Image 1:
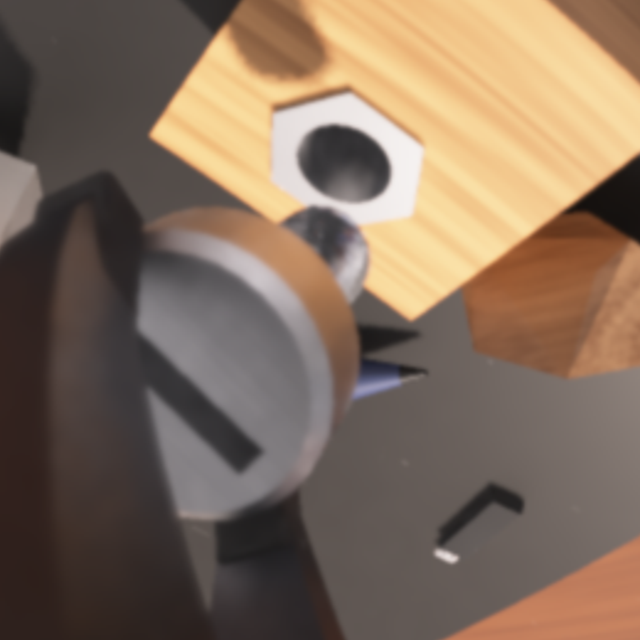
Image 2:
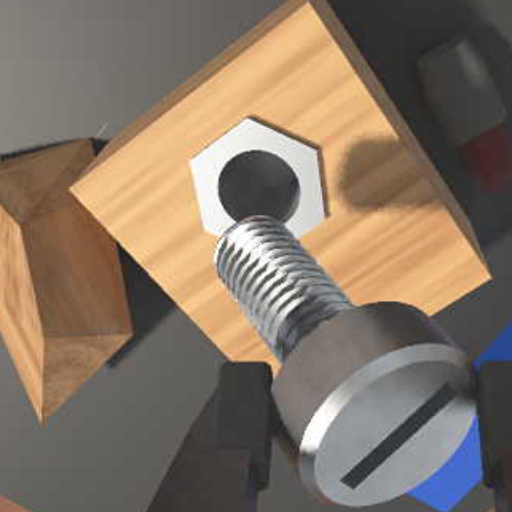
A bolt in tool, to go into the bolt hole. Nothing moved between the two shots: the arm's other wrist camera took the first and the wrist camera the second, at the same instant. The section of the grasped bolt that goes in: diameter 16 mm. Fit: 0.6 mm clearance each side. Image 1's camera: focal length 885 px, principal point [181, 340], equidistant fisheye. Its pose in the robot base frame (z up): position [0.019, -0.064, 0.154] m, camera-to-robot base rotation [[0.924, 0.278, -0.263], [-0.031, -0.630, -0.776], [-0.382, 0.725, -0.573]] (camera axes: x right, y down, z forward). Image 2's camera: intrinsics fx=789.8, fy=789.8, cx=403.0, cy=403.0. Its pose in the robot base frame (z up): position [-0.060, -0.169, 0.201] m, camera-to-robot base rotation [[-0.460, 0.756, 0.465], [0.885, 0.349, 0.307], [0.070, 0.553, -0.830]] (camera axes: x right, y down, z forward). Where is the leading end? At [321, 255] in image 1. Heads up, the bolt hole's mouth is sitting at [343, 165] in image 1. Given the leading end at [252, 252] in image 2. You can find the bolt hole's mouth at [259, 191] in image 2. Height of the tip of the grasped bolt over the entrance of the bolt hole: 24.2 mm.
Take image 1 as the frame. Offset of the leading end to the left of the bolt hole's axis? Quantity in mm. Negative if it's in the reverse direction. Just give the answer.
-2.4
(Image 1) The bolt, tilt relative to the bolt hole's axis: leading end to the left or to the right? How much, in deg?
Right, 9°
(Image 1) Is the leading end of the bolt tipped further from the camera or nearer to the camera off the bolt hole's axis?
Further
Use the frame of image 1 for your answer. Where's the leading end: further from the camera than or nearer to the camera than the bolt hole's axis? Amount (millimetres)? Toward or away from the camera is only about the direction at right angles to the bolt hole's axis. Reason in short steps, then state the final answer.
Image 1: leading end at [321, 255], bolt hole at [343, 165]
Image 2: leading end at [252, 252], bolt hole at [259, 191]
Let g be the gap along the axis, d the offset away from image 1's camera, and s the offset to the right in image 1
s ≈ 2.4 mm
In image 1 it looks 13.7 mm out along the axis: 0.65 g + 0.76 d - 0.01 s = 13.7
In image 2 it looks 1.5 mm across the axis (right is positive): -0.94 d - 0.35 s = 1.5
Solving: g = 24.0 mm, d = -2.5 mm
=> Nearer, 2.5 mm
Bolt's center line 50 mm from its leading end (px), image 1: [190, 374]
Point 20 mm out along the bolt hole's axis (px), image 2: [250, 226]
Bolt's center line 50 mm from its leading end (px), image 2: [385, 419]
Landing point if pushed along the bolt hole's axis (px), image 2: [262, 207]
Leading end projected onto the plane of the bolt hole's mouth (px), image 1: [361, 160]
